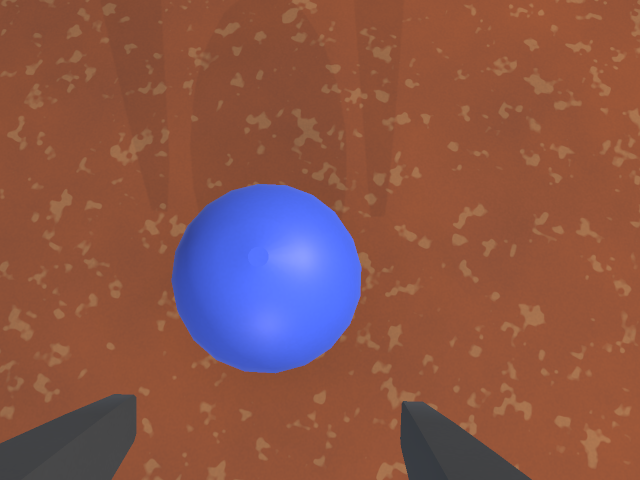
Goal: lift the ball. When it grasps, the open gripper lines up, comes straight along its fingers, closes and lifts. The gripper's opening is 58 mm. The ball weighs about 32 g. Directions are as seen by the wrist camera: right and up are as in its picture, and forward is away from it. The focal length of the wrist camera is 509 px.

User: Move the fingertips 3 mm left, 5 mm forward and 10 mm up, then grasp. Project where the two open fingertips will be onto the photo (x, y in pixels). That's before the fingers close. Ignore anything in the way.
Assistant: (132, 361) and (385, 367)

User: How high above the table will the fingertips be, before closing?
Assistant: 30 mm

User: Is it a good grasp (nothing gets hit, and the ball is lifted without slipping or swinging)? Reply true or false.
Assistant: false
